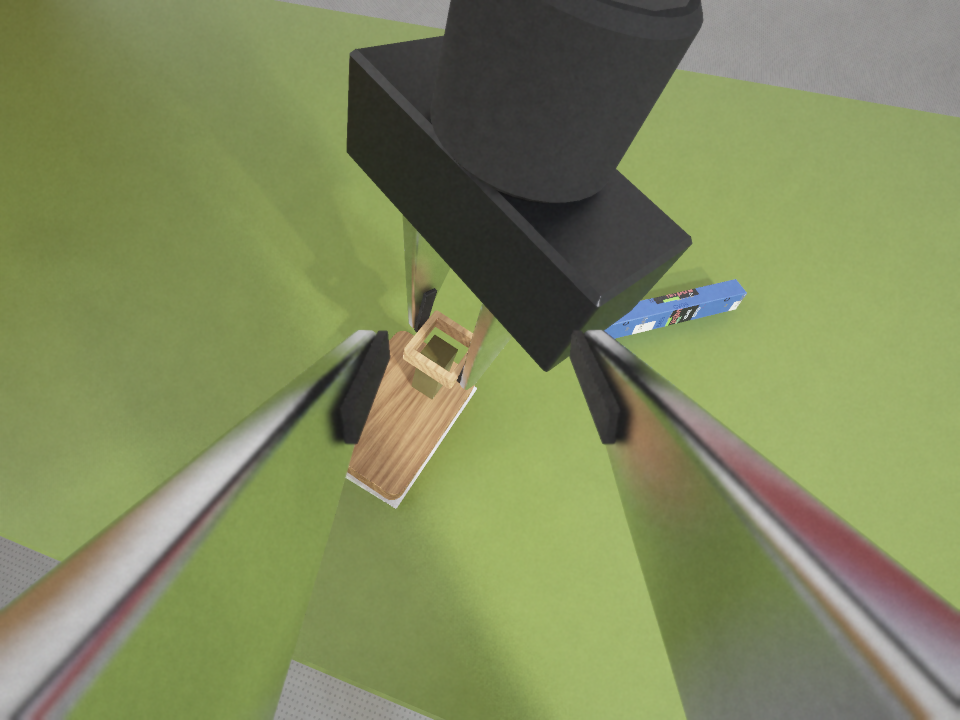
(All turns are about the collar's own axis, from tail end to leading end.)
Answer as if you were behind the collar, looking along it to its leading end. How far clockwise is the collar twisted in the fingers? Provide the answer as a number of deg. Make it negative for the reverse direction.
-19
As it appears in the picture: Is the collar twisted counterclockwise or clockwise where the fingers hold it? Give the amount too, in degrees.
19° counterclockwise
